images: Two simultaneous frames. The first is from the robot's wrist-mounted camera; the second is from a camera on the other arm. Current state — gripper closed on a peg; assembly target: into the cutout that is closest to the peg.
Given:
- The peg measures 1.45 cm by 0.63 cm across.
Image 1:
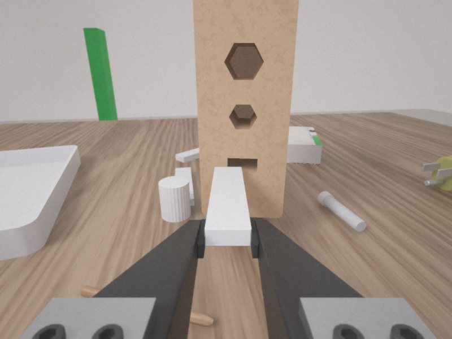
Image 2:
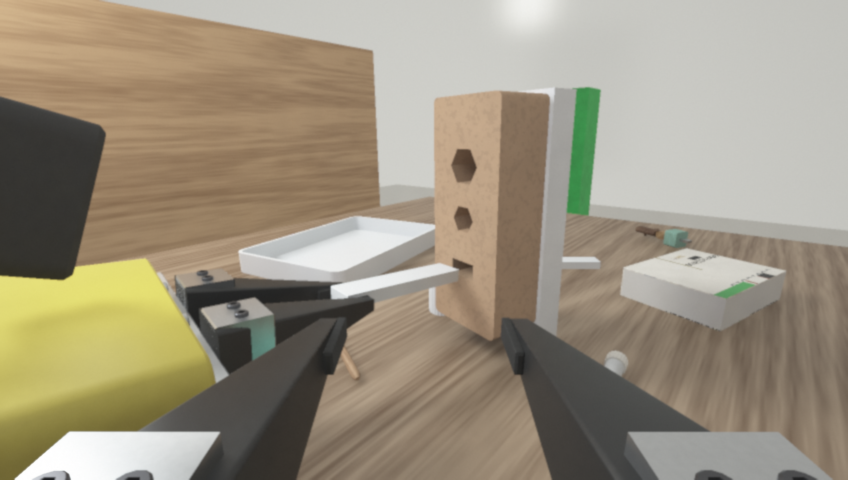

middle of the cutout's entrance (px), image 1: (242, 165)
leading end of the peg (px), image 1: (228, 172)
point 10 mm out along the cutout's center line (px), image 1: (241, 172)
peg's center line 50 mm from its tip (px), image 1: (228, 213)
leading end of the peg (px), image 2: (449, 271)
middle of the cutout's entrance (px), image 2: (462, 269)
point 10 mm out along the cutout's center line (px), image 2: (447, 273)
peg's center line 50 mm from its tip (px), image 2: (371, 290)
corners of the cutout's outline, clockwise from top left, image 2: (452, 257), (473, 265), (472, 280), (452, 272)
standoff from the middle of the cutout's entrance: 2.7 mm
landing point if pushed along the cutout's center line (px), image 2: (453, 270)
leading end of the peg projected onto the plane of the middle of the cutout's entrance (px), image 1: (228, 170)

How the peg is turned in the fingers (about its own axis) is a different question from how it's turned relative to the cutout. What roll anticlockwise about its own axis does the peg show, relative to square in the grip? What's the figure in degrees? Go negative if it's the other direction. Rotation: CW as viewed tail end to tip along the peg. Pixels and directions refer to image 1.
0

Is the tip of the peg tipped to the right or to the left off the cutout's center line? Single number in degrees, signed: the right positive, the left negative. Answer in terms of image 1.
-4

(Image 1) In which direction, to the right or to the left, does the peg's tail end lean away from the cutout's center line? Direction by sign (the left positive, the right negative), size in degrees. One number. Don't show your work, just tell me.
-4

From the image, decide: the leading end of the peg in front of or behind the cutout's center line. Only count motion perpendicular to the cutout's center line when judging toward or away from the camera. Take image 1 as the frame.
behind

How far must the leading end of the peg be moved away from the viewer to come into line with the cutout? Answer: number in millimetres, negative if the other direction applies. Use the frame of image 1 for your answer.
-4.3

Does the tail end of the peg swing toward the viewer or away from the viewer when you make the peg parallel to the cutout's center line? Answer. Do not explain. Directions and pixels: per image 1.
away

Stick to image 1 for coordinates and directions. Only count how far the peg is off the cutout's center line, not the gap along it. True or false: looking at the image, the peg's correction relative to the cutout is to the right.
True

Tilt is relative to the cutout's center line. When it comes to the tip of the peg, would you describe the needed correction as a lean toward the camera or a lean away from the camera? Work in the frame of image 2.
Toward

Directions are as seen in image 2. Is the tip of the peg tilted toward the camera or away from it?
away

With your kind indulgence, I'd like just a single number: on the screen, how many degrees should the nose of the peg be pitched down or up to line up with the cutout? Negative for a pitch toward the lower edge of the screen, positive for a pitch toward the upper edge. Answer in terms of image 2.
+2°
